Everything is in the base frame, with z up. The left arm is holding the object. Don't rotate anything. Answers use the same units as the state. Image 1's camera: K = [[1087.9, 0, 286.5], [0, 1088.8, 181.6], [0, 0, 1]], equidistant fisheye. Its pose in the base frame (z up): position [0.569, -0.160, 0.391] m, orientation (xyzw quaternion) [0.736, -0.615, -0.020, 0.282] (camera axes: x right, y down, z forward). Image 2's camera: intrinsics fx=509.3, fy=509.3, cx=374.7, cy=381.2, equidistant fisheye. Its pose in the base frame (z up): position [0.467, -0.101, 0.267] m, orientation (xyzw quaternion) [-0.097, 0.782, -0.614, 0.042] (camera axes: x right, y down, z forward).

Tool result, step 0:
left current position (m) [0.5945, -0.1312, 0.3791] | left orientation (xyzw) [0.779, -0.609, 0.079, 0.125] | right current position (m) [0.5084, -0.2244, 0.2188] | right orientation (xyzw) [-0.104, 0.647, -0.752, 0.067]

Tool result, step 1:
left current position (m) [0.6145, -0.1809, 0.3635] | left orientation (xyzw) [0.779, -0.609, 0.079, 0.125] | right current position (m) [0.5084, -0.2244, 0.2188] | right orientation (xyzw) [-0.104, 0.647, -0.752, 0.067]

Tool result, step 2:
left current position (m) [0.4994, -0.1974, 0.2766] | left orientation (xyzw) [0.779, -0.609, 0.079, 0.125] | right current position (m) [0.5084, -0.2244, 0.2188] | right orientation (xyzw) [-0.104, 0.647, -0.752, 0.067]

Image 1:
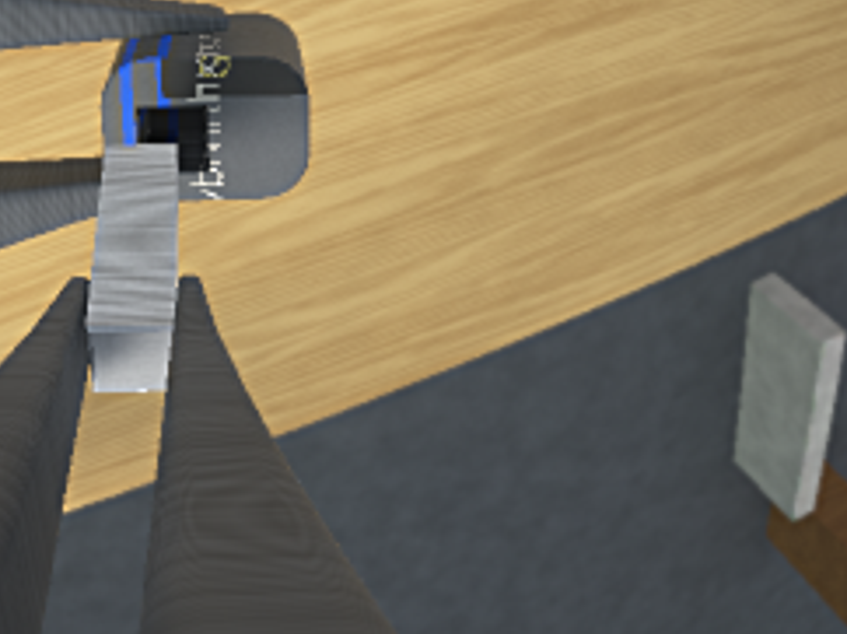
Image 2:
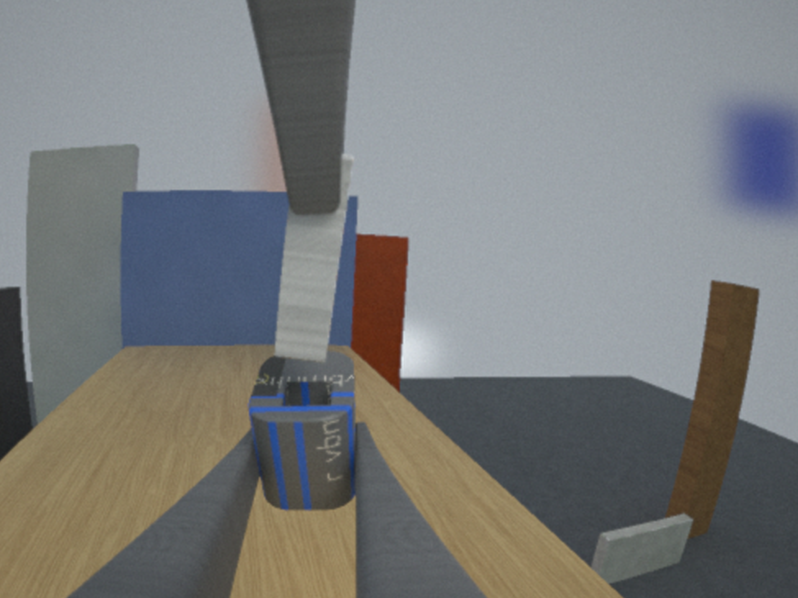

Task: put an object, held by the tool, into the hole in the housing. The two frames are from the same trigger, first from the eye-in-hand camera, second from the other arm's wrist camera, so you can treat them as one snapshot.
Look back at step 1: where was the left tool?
[0.6145, -0.1809, 0.3635]

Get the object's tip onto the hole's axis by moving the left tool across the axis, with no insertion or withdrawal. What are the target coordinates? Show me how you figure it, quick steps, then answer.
Now at [0.4994, -0.1974, 0.2766]
Move by [0.0011, -0.0036, 0.0011]
x: 0.4994 + 0.0011 = 0.5005
y: -0.1974 - 0.0036 = -0.2010
z: 0.2766 + 0.0011 = 0.2777
Answer: [0.5005, -0.2010, 0.2777]
